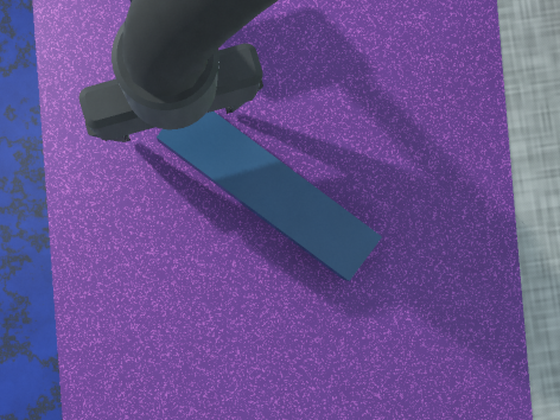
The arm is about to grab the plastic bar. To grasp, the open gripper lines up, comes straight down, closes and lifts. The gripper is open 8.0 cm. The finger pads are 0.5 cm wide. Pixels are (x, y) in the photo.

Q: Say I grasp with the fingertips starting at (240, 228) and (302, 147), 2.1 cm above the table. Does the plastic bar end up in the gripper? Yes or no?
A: Yes
